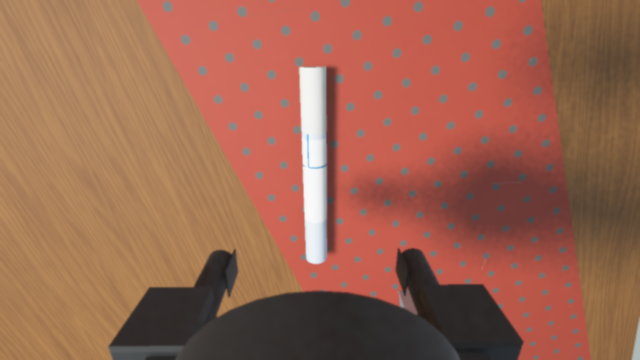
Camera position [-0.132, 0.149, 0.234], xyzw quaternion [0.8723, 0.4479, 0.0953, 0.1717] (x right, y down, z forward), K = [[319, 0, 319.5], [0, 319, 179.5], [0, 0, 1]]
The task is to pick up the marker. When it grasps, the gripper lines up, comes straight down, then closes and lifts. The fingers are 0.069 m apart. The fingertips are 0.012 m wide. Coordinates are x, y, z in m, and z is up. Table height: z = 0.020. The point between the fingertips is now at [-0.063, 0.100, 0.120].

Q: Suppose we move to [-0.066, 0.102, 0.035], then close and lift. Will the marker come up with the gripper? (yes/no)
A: no

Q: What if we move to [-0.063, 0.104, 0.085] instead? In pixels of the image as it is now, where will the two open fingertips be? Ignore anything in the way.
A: [257, 216] and [386, 215]

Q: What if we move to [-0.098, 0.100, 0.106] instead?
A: [191, 187] and [348, 186]
